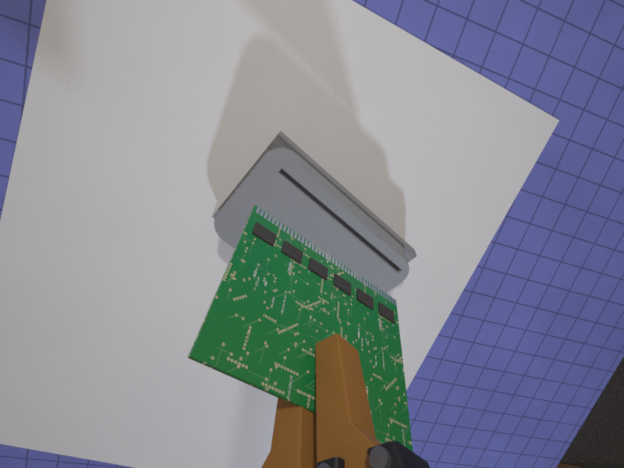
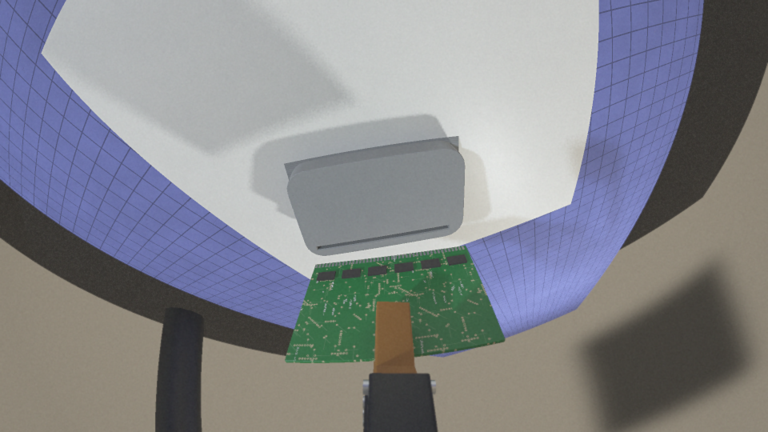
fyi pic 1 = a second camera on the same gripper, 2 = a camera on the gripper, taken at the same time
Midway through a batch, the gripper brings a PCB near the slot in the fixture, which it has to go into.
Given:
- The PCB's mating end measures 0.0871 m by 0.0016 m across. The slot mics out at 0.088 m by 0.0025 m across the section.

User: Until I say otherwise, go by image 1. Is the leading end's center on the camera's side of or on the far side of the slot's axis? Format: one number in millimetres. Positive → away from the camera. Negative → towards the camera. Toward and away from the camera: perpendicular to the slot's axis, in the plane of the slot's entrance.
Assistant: 3.9

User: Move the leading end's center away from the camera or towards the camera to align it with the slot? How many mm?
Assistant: 3.9 mm towards

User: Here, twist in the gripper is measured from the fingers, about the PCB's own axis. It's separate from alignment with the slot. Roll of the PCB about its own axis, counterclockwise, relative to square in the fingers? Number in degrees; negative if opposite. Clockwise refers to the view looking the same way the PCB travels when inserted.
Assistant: 12

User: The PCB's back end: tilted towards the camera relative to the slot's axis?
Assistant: No

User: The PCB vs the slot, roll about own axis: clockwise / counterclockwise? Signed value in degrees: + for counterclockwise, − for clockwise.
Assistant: 1

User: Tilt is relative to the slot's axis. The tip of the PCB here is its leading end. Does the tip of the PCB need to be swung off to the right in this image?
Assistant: No.

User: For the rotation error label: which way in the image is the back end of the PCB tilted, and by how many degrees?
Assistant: Left, 2°
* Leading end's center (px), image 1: [331, 257]
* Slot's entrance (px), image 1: [344, 224]
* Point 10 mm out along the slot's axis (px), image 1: [344, 234]
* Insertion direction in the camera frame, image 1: [0.09, -0.50, 0.86]
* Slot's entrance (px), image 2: [383, 238]
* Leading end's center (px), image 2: [389, 256]
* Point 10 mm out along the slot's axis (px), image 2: [384, 248]
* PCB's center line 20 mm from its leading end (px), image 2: [390, 279]
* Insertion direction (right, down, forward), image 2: [-0.11, -0.55, 0.83]
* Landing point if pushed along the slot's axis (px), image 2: [384, 229]
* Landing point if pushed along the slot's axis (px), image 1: [333, 230]
